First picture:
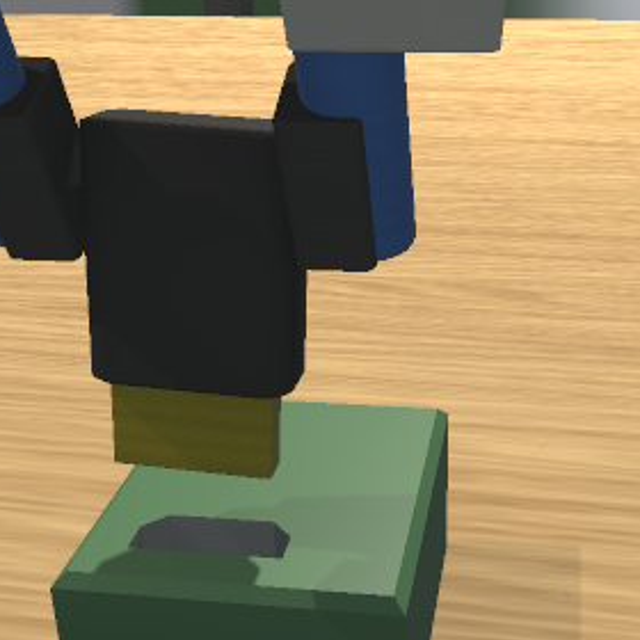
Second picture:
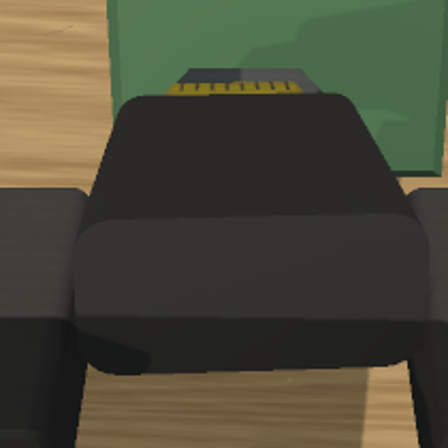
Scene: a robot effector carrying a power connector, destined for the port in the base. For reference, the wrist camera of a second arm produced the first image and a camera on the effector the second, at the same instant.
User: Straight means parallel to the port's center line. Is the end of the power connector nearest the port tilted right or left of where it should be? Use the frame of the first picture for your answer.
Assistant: left
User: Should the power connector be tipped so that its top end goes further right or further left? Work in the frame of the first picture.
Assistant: left
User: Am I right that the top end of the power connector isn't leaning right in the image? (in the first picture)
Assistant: No
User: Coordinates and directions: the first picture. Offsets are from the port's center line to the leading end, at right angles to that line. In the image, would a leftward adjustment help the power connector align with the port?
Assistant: No
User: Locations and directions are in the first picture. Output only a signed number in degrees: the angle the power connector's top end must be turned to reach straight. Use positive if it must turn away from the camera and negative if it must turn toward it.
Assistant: -3
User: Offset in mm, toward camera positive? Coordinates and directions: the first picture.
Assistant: -2 mm
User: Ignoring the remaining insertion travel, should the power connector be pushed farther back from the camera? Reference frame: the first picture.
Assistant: No.
